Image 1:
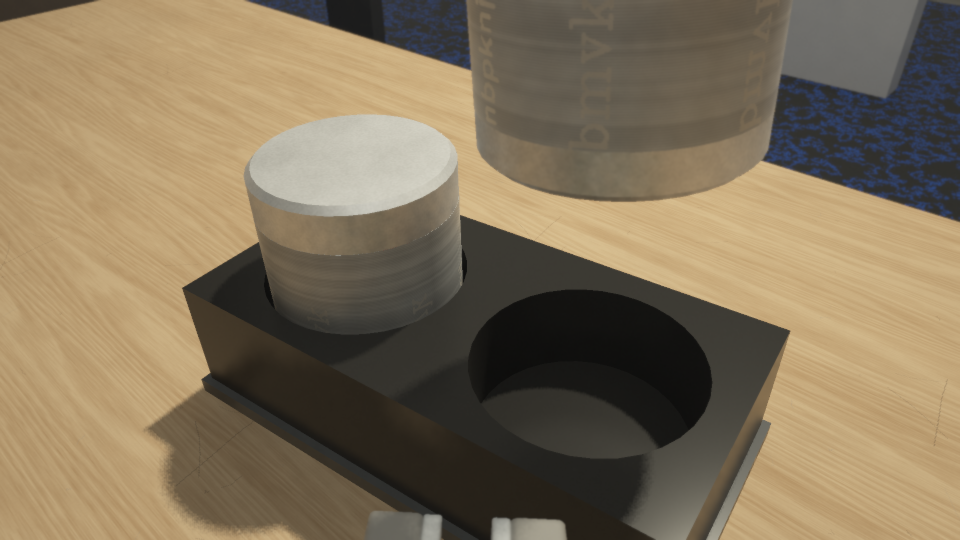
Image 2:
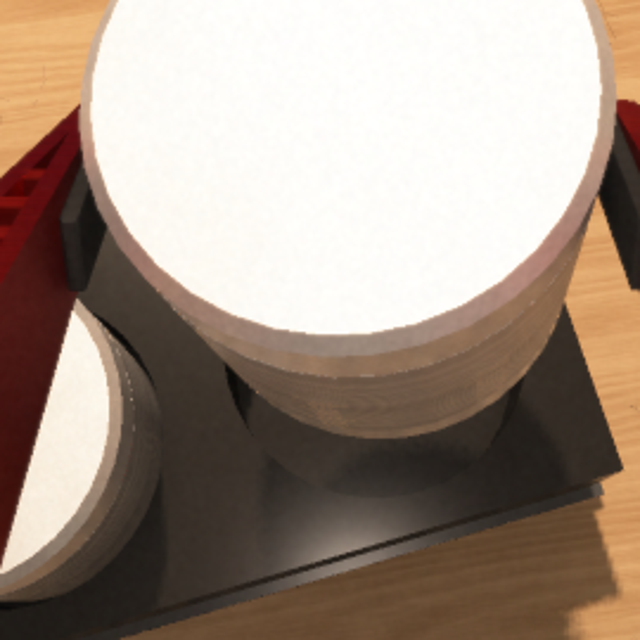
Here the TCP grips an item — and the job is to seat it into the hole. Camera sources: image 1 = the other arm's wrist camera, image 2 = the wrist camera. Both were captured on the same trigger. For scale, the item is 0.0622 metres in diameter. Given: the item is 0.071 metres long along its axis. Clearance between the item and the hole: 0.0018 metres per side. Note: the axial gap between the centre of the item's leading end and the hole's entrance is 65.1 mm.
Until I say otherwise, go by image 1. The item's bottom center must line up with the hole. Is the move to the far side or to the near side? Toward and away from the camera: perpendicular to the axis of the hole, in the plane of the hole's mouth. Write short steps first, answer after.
Bottom at (617, 142), hole at (587, 362)
Gap along the axis ≈ 65.1 mm
Pushed straight in, it lands at (594, 359)
Its miss has a component of 4.0 px to the far side
Scale that way ≈ 2.49 px/mm
Offset = 4.0 / 2.49 = 1.6 mm
Answer: Near side
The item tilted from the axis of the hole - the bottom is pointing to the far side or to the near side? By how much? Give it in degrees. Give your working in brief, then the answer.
Bottom at (617, 142)
20 mm back along its center line: (621, 51)
If it were straight, that would be at (626, 53)
The difference has a component of 1.9 px to the far side
At about 1.63 px/mm, that's 1.9 / 1.63 = 1.2 mm
Its tail end leans asin(1.2 / 20) = 3° that way, so its bottom points to the near side
Answer: 3° to the near side
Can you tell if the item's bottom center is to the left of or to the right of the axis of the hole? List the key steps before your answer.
Bottom at (617, 142), hole at (587, 362)
Gap along the axis ≈ 65.1 mm
Pushed straight in, it lands at (594, 359)
Its miss has a component of 6.2 px right
Scale that way ≈ 3.69 px/mm
Offset = 6.2 / 3.69 = 1.7 mm
Answer: Right
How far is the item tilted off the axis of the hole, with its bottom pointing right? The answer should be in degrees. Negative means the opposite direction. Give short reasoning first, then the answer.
Bottom at (617, 142)
20 mm back along its center line: (621, 51)
If it were straight, that would be at (626, 53)
The difference has a component of 5.7 px left
At about 4.95 px/mm, that's 5.7 / 4.95 = 1.2 mm
Its tail end leans asin(1.2 / 20) = 3° that way, so its bottom points right
Answer: 3
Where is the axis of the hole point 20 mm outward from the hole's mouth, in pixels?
(593, 305)
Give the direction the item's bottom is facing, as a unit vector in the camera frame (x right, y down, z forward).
[0.06, 0.85, 0.53]
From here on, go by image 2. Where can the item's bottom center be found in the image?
(381, 252)
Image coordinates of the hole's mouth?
(374, 341)
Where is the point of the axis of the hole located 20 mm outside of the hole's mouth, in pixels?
(376, 321)
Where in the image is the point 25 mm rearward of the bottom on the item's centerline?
(370, 206)
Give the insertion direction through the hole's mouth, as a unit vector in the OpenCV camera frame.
[0.02, 0.33, 0.94]
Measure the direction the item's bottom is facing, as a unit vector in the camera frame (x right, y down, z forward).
[0.10, 0.34, 0.94]
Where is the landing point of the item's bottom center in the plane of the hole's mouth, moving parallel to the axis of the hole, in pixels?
(375, 330)
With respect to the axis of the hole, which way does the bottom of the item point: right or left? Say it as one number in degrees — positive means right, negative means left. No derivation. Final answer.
5
